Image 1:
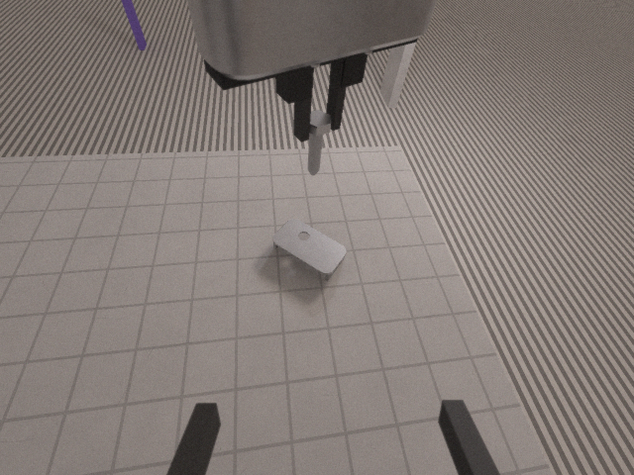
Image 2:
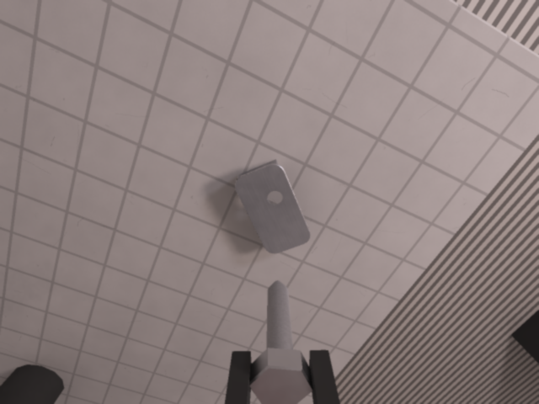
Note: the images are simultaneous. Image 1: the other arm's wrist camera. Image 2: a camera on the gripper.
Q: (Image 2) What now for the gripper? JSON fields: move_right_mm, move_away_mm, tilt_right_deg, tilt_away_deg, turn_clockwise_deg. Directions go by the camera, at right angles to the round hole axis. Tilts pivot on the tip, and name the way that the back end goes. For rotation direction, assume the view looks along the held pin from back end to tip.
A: {"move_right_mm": 0.3, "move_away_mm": -6.7, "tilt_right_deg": 0, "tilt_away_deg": 0, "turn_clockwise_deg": 0}
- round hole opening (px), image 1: (303, 236)
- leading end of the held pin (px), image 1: (313, 174)
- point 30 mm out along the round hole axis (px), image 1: (305, 217)
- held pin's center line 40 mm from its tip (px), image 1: (316, 129)
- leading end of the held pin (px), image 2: (277, 283)
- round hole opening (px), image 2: (275, 198)
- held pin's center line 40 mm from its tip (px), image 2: (280, 363)
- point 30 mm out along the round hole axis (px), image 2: (275, 215)
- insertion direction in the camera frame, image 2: [0.00, -0.39, 0.92]
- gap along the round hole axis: 88.8 mm
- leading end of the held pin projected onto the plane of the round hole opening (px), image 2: (274, 206)
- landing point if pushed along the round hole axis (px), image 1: (307, 240)
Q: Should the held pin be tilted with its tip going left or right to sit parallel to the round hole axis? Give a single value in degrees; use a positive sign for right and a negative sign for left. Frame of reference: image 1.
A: 0
